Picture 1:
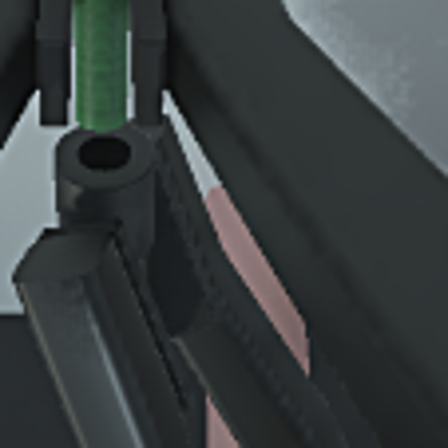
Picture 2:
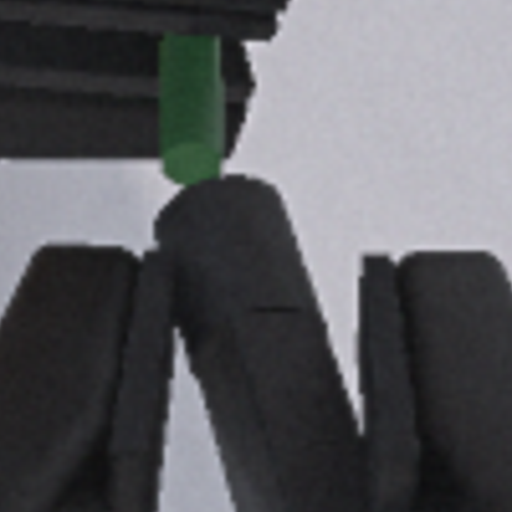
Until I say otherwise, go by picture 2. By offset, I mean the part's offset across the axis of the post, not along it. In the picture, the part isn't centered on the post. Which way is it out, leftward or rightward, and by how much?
Rightward, 2 mm
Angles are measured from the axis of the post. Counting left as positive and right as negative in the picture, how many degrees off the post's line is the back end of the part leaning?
-11.8°
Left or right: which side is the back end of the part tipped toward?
Right
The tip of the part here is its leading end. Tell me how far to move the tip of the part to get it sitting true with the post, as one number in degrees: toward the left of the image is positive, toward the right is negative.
-11.8°
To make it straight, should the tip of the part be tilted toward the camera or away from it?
The tip should be tilted 2.2° away from the camera.
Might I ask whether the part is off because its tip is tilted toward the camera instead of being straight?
Yes
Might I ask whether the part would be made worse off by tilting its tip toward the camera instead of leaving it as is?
Yes
